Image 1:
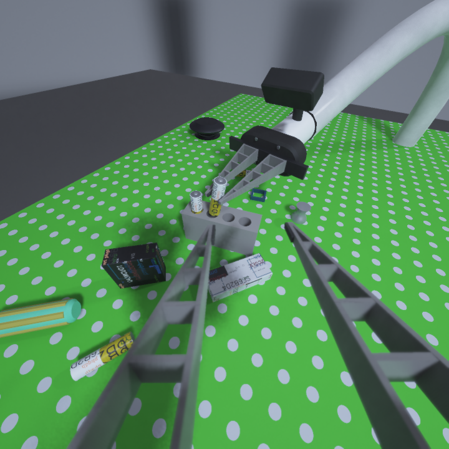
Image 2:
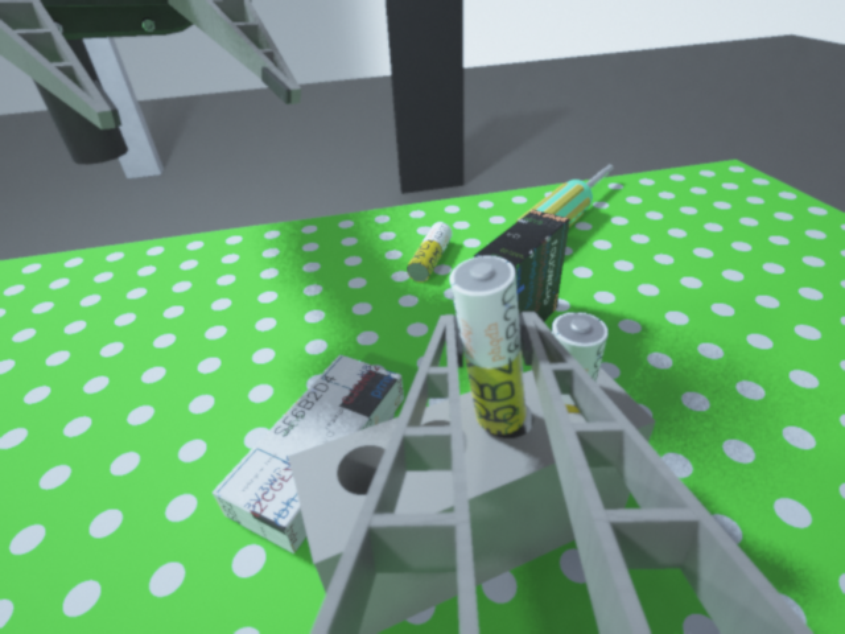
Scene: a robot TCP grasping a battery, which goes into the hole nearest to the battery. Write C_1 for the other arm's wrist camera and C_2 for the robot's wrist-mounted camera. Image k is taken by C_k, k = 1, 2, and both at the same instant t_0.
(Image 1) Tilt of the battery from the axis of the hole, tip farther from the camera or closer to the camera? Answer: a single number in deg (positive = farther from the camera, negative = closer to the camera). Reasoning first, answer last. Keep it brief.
If it were straight, the battery would be seen about 46° from end-on
It's seen about 43° from end-on
Its tail end leans 46 - 43 = 3° closer to the camera, so its tip points farther from the camera
Answer: +3
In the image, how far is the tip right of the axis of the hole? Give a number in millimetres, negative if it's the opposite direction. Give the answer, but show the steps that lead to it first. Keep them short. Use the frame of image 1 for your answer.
Tip at [214, 212], hole at [212, 213]
Gap along the axis ≈ 2.8 mm
Pushed straight in, it lands at [214, 213]
Its miss has a component of 1.8 px right
Scale that way ≈ 0.78 px/mm
Offset = 1.8 / 0.78 = 2.3 mm
Answer: +2.3
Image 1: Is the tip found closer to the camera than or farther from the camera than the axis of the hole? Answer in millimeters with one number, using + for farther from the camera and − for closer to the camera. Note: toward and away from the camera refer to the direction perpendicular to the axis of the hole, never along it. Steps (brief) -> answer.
Image 1: tip at [214, 212], hole at [212, 213]
Image 2: tip at [500, 414], hole at [506, 416]
Let g be the gap along the axis, d the offset away from image 1's camera, and s the offset to the right in image 1
s ≈ 2.4 mm
In image 1 it looks 1.9 mm out along the axis: 0.72 g + 0.7 d = 1.9
In image 2 it looks 0.5 mm out along the axis: 0.66 g - 0.45 d - 0.6 s = 0.5
Solving: g = 2.8 mm, d = -0.2 mm
Answer: -0.2
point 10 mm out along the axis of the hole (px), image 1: [212, 207]
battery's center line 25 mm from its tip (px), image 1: [217, 197]
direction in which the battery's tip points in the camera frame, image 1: [-0.17, 0.63, 0.76]
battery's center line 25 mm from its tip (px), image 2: [492, 352]
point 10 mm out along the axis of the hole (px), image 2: [508, 392]
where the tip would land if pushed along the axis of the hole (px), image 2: [500, 420]
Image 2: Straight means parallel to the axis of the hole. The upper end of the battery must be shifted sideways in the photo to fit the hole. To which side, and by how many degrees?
Right, 7°
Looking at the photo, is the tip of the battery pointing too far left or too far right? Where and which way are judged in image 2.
It's pointing too far right.
